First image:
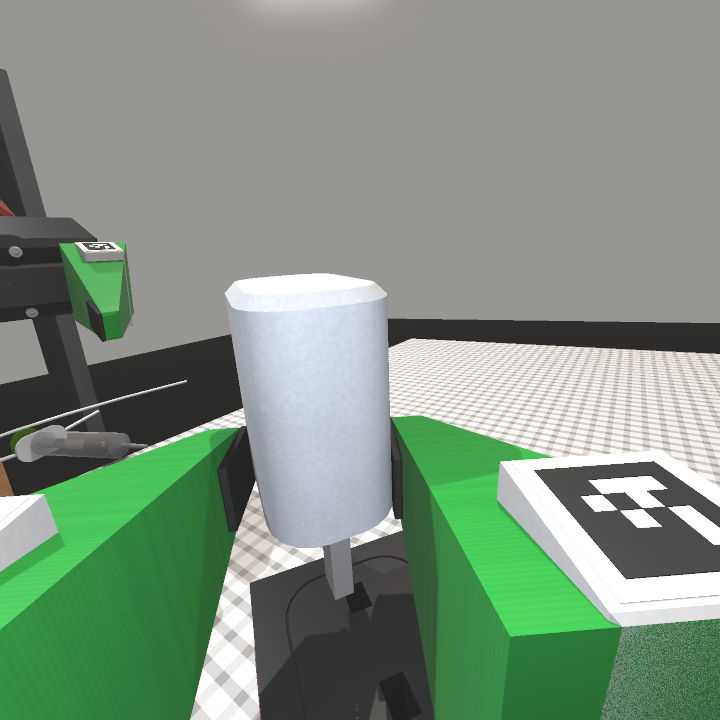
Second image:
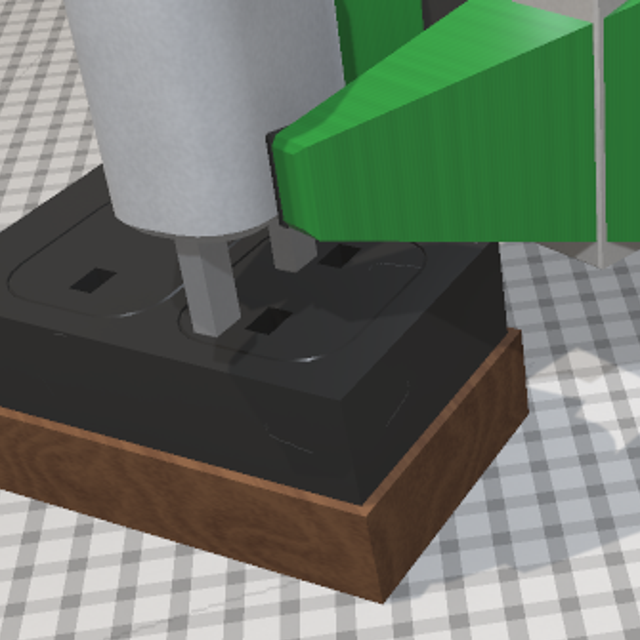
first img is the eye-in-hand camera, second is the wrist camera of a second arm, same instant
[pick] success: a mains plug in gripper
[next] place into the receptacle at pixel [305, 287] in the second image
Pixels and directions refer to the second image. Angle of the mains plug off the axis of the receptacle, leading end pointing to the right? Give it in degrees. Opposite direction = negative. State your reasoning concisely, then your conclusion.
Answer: Leading end at [259, 294]
30 mm back along its center line: [225, 110]
If it were straight, that would be at [217, 116]
The difference has a component of 9.3 px to the right
At about 7.16 px/mm, that's 9.3 / 7.16 = 1.3 mm
Its tail end leans asin(1.3 / 30) = 2° that way, so its leading end points to the left
Answer: -2

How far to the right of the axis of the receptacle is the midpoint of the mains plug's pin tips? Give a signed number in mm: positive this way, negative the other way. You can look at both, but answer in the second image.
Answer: -7.5

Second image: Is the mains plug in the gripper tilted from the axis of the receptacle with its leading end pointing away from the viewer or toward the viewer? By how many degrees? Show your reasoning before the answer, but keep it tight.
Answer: If it were straight, the mains plug would be seen about 59° from end-on
It's seen about 63° from end-on
Its tail end leans 63 - 59 = 4° away from the viewer, so its leading end points toward the viewer
Answer: 4 degrees toward

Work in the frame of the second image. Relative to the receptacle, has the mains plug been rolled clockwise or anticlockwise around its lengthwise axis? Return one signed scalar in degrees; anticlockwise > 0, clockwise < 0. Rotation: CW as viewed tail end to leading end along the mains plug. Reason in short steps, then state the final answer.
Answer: Across its leading end, its midline runs from [248, 292] to [270, 296]
Matched to the receptacle, that would run from [248, 292] to [269, 297]
So it's rolled about 2° anticlockwise
Answer: 2

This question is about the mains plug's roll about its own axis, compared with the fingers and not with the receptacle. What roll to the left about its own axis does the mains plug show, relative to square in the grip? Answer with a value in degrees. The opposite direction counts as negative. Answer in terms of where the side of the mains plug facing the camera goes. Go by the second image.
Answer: -20

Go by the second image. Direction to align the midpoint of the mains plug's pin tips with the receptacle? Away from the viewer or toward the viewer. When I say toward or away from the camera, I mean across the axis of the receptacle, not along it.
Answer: away

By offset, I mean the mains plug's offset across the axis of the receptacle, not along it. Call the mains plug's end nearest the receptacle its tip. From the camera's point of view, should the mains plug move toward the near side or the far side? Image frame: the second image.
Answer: Toward the far side.
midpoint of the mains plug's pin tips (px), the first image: [323, 547]
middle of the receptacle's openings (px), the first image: [375, 640]
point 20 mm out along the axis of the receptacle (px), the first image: [367, 557]
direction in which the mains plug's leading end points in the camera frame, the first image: [0.05, 0.95, 0.31]
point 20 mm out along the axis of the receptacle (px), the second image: [283, 182]
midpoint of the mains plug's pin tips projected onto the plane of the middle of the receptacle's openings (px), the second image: [271, 348]
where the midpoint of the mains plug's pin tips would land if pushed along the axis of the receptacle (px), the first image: [328, 582]
